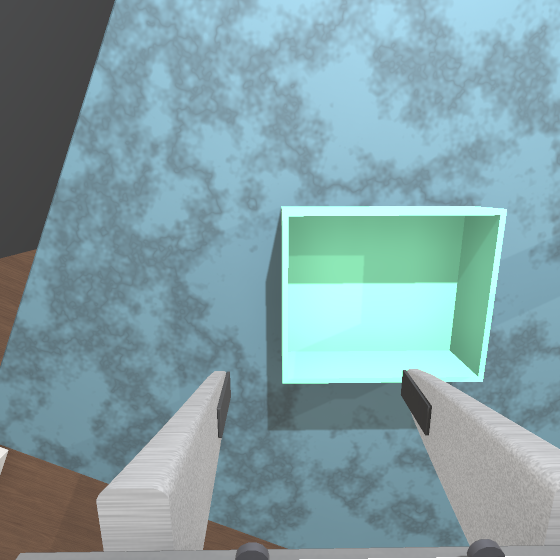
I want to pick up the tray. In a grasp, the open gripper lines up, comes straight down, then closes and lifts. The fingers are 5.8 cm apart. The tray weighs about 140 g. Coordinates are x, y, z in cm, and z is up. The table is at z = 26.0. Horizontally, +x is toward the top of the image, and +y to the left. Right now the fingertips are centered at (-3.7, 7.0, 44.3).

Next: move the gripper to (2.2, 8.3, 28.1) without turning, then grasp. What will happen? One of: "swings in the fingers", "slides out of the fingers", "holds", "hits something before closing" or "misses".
hits something before closing

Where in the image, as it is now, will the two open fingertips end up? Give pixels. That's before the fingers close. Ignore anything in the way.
(236, 195) and (316, 195)
